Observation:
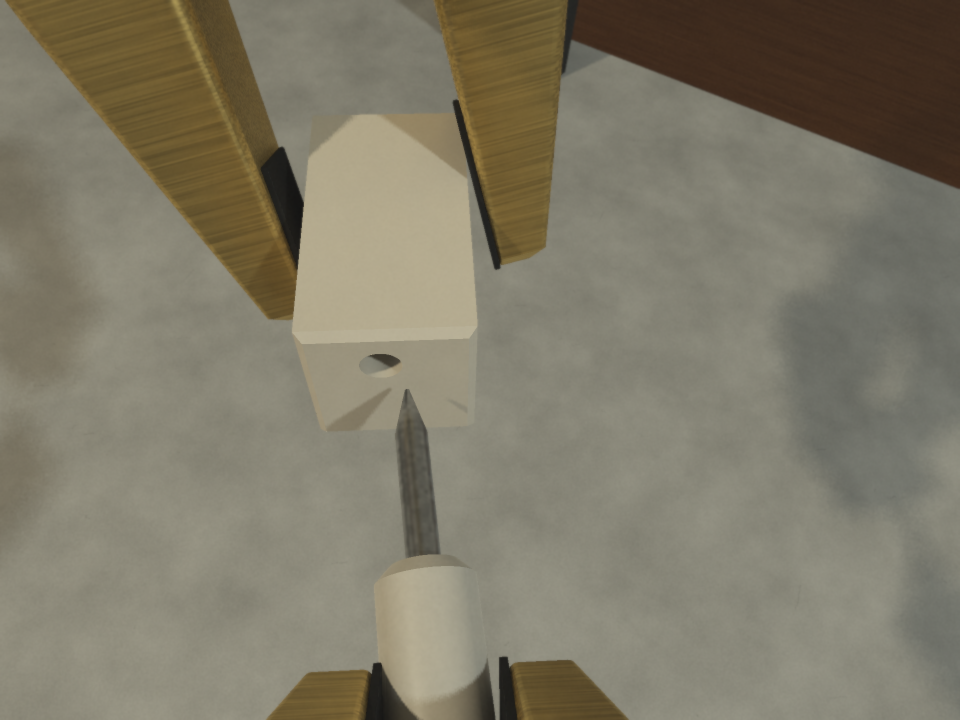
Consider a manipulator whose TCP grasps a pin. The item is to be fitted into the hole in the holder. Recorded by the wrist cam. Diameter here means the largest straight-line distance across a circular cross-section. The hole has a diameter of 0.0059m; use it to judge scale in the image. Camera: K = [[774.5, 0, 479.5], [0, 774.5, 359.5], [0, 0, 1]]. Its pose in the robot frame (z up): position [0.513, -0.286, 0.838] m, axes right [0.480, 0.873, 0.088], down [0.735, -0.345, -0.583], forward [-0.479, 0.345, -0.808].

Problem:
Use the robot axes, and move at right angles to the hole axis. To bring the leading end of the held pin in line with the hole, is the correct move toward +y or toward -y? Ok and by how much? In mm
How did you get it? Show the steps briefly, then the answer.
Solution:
Move to the right ≈ -3.6 mm, along [0.43, 0.90, 0.00]
Move away from the viewer ≈ -2.6 mm, along [-0.02, 0.01, -1.00]
y: -3.6 × 0.9 + -2.6 × 0.01 = -3.3 mm
Answer: 3.3 mm -y
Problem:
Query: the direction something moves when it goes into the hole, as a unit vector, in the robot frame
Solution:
[-0.90, 0.43, 0.02]
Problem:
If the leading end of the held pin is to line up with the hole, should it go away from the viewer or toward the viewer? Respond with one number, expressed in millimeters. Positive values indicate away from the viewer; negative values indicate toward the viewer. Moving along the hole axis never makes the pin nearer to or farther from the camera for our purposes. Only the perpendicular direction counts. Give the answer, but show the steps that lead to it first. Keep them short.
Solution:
Leading end at (407, 390), hole at (380, 366)
Gap along the axis ≈ 2.3 mm
Pushed straight in, it lands at (406, 376)
Its miss has a component of 10.2 px away from the viewer
Scale that way ≈ 3.97 px/mm
Offset = 10.2 / 3.97 = 2.6 mm
Answer: -2.6
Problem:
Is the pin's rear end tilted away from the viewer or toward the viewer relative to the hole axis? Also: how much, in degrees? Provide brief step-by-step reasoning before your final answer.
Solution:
If it were straight, the pin would be seen about 58° from end-on
It's seen about 63° from end-on
Its rear end leans 63 - 58 = 5° away from the viewer, so its leading end points toward the viewer
Answer: 5° away
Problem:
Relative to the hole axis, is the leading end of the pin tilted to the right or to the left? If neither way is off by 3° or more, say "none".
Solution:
left
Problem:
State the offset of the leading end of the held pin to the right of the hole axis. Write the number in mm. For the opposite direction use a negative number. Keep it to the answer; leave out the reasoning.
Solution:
3.6
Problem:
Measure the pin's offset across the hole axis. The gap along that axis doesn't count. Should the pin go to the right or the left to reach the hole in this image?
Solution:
The left
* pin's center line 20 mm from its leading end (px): (420, 530)
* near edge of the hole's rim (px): (380, 353)
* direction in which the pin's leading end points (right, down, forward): [-0.13, -0.87, 0.48]
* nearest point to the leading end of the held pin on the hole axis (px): (380, 380)
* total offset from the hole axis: 4.4 mm
